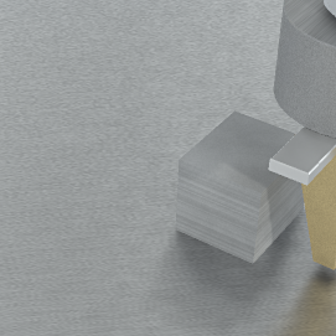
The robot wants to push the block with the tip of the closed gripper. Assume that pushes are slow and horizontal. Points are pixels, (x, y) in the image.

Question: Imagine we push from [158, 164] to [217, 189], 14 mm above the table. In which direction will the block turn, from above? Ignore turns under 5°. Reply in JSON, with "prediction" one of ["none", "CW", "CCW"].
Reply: {"prediction": "none"}
